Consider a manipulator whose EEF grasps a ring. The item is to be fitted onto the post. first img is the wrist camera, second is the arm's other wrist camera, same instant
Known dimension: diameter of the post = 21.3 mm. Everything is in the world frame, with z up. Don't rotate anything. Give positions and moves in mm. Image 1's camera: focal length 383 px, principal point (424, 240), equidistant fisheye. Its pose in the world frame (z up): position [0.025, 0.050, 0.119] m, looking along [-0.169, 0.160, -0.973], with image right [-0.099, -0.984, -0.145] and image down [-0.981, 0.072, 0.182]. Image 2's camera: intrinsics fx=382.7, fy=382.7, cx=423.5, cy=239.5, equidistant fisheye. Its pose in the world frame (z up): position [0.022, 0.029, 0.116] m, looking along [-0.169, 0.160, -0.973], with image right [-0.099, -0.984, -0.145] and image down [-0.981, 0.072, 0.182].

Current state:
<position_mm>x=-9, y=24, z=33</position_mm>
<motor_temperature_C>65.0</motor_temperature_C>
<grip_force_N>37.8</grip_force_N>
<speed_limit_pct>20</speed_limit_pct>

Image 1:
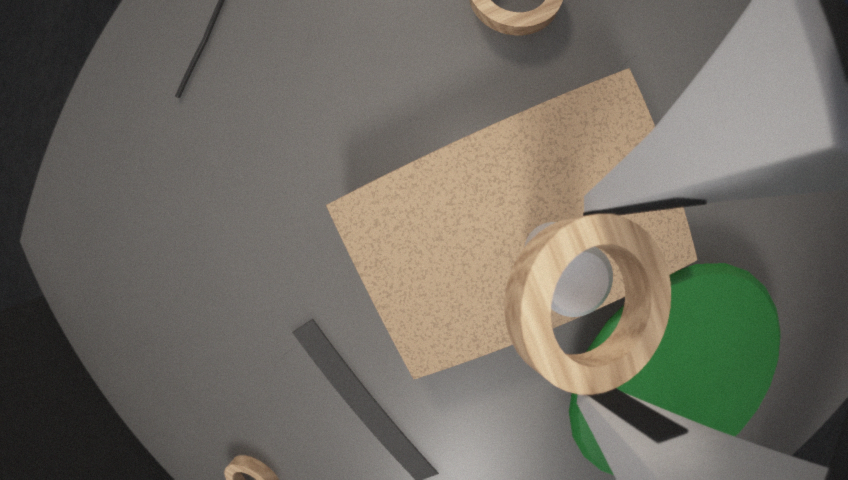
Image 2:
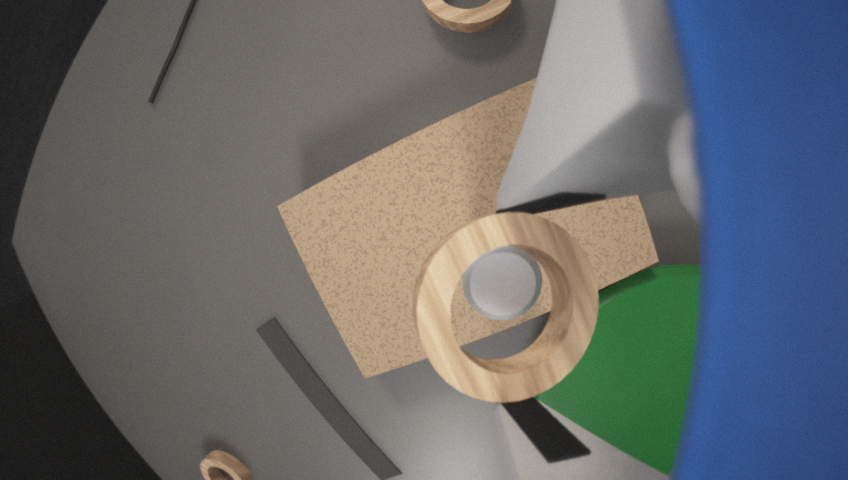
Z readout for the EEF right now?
33 mm
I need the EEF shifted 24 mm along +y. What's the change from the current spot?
x=0, y=24, z=0
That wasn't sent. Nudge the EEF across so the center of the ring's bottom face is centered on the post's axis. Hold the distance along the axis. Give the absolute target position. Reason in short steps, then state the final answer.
Now at x=-9, y=24, z=33
Move by x=2, y=-1, z=0
x: -9 + 2 = -7
y: 24 - 1 = 23
z: 33 + 0 = 33
Answer: x=-7, y=23, z=33
